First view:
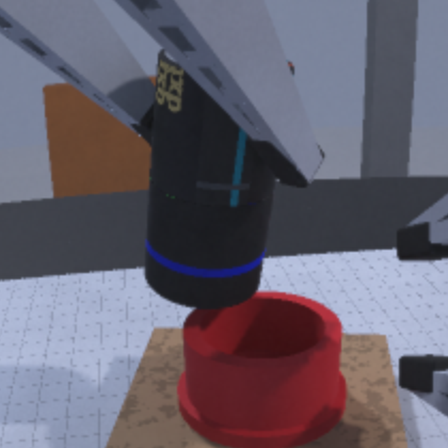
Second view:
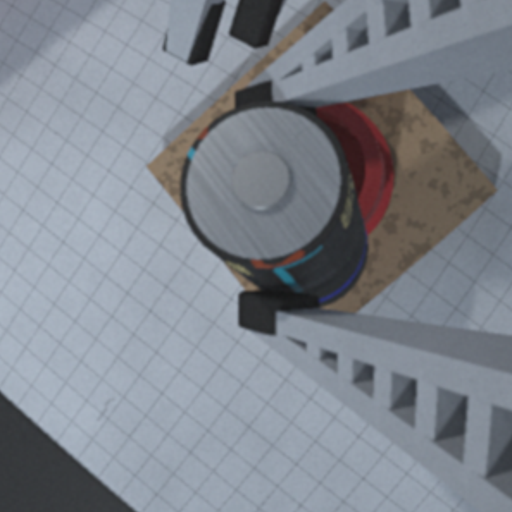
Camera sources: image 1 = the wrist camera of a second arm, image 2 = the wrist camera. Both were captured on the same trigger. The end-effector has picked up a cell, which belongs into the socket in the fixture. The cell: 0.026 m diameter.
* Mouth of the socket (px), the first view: [262, 325]
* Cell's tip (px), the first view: [202, 276]
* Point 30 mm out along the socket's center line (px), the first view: [262, 190]
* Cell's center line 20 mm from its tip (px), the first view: [210, 196]
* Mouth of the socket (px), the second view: [304, 169]
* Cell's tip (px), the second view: [307, 247]
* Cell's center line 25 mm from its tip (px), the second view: [288, 220]
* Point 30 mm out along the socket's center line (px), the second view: [279, 153]
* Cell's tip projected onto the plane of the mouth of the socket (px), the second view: [311, 247]
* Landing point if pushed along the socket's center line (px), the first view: [203, 303]
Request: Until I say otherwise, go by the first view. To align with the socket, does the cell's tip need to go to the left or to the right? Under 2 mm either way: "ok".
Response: Right
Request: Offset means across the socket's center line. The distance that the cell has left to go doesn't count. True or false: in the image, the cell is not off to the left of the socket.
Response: False
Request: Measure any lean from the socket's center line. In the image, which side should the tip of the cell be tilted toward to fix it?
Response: Right
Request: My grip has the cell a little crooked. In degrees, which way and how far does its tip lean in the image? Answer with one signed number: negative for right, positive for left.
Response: 7.3°
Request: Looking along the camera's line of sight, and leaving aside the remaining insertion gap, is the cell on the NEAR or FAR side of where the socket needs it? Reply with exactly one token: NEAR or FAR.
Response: FAR
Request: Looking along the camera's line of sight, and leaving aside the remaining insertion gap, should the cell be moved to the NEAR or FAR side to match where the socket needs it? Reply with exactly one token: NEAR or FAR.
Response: NEAR
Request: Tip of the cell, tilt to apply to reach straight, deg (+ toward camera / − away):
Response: 8.7°
